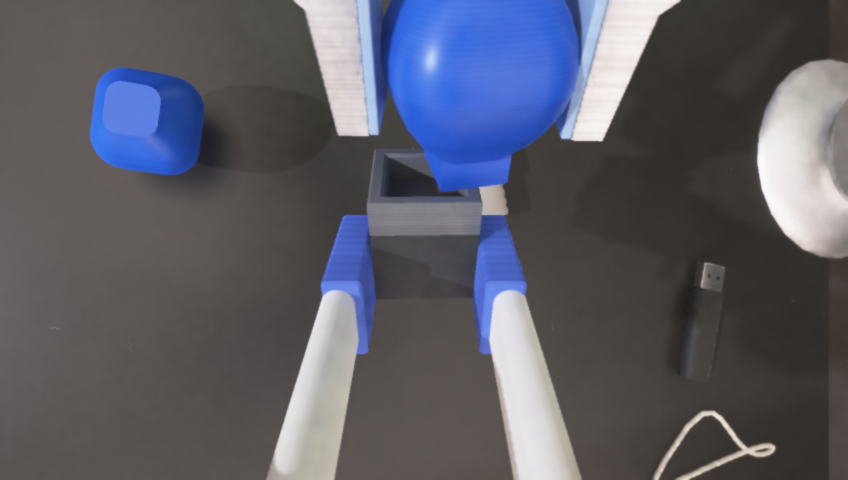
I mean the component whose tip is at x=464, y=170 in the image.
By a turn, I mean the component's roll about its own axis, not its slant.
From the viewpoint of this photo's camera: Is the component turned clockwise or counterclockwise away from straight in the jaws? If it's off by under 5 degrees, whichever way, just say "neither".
counterclockwise

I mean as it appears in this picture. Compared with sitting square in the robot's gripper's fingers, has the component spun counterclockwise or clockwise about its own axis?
counterclockwise

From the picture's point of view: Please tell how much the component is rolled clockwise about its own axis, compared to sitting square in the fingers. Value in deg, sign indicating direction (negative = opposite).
-15
